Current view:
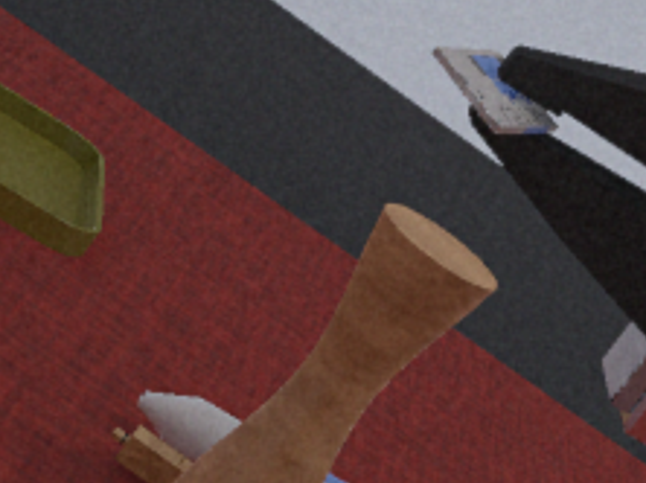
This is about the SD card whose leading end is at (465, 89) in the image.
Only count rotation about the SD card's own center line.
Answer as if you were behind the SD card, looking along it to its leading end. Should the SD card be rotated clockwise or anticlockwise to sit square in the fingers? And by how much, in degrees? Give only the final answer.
clockwise, 10°
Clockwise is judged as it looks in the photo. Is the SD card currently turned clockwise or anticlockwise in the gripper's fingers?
clockwise
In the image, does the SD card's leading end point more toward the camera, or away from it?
toward
